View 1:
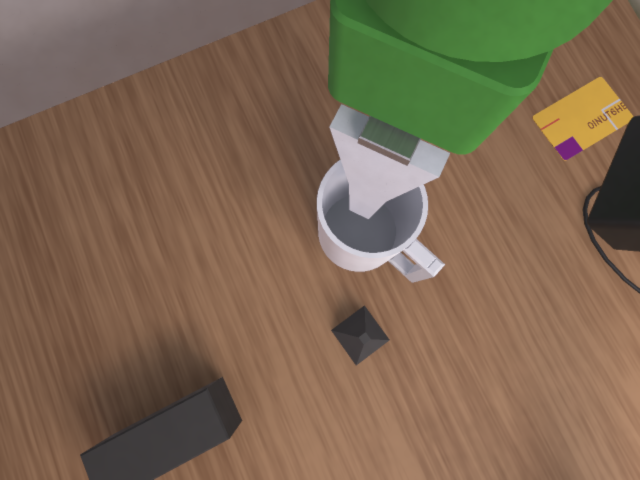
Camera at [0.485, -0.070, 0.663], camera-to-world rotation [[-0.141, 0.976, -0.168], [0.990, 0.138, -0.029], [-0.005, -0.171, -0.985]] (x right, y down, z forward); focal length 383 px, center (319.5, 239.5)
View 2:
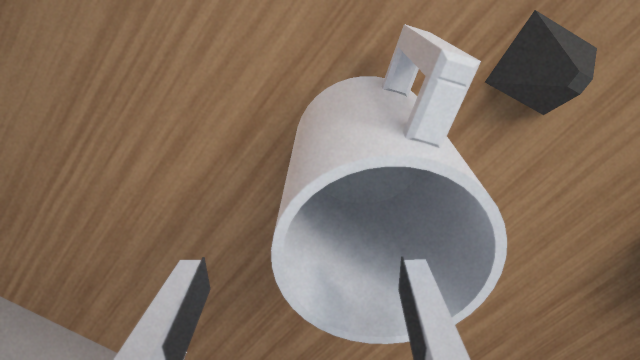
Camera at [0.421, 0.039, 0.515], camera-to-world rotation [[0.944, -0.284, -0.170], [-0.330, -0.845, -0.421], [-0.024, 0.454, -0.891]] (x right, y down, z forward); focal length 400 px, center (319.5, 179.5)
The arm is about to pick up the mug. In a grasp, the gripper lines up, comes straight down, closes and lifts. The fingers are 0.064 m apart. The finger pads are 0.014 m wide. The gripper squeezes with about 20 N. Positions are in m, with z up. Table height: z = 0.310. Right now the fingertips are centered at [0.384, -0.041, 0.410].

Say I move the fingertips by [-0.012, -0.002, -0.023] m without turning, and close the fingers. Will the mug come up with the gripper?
Yes.

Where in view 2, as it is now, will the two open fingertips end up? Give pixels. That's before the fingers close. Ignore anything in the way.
[198, 245] and [361, 245]

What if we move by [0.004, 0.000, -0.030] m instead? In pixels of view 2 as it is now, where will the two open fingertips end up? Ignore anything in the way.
[238, 221] and [399, 220]

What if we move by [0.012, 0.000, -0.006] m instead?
[243, 253] and [431, 252]
